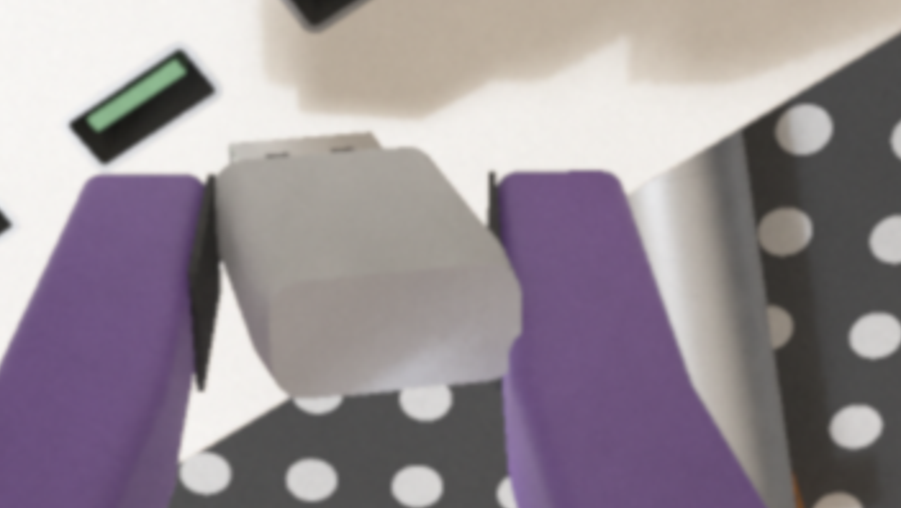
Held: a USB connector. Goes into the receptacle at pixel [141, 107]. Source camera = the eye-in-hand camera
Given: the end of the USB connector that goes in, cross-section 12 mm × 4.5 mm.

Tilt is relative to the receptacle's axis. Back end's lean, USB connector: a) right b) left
a

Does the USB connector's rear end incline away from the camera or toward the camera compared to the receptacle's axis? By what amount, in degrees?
14° toward

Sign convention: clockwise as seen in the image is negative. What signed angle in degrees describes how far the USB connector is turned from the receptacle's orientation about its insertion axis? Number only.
-35

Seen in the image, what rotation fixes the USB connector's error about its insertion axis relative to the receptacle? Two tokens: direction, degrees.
anticlockwise 35
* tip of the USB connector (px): (301, 162)
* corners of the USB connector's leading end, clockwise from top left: (226, 141), (372, 130), (374, 182), (230, 195)
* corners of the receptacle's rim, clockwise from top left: (64, 123), (181, 45), (218, 91), (103, 167)
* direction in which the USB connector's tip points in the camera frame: [-0.20, -0.29, 0.94]
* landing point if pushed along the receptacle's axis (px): (306, 117)
